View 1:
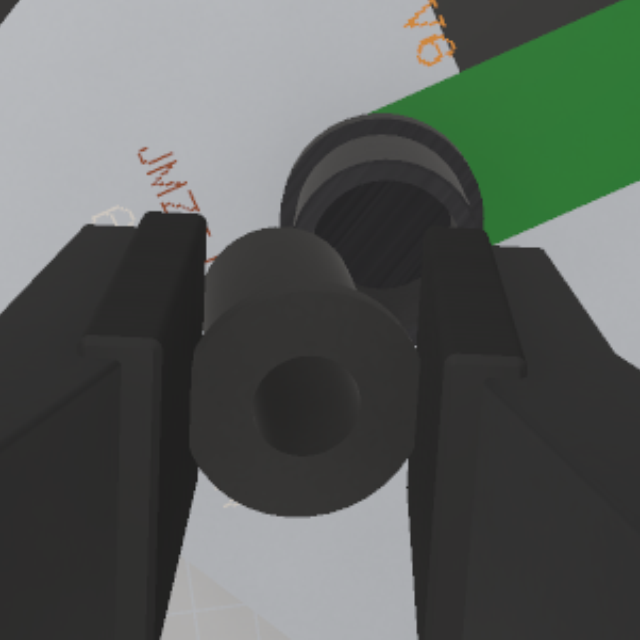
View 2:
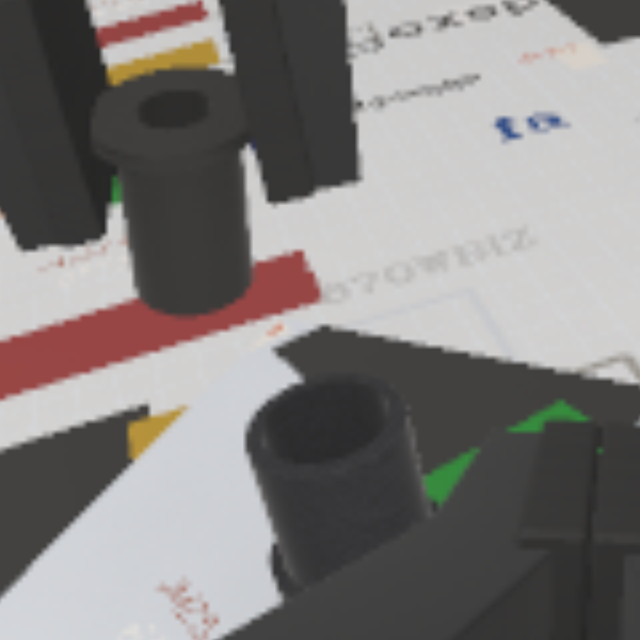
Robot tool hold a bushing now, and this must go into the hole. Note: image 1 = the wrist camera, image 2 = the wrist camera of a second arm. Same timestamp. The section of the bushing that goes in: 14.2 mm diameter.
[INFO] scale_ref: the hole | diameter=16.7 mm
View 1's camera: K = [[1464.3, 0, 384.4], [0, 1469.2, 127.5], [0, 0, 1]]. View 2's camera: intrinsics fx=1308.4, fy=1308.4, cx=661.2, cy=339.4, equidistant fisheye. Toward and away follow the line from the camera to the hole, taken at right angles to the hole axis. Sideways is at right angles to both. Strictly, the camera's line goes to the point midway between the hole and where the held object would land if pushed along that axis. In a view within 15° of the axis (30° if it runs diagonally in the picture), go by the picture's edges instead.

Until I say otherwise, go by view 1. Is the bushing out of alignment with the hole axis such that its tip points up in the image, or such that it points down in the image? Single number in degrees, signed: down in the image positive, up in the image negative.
-8
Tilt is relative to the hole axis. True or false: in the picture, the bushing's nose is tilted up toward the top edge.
True
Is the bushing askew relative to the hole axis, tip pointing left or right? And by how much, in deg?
8° left
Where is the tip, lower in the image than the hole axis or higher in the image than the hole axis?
higher
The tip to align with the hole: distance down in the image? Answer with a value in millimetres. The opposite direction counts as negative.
1.0
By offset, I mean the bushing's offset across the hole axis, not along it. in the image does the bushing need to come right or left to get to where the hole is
right
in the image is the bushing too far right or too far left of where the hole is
too far left
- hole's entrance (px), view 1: (386, 256)
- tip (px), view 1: (277, 299)
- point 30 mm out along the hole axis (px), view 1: (395, 328)
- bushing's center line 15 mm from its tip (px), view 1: (295, 366)
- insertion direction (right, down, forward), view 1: [-0.02, -0.12, 0.99]
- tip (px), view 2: (193, 278)
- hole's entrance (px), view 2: (324, 421)
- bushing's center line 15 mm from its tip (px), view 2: (180, 169)
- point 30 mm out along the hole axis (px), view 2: (269, 211)
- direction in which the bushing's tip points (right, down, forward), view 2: [-0.11, 0.77, 0.63]
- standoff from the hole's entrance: 23.3 mm
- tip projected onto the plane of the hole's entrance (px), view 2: (242, 435)
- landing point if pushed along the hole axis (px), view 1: (287, 247)
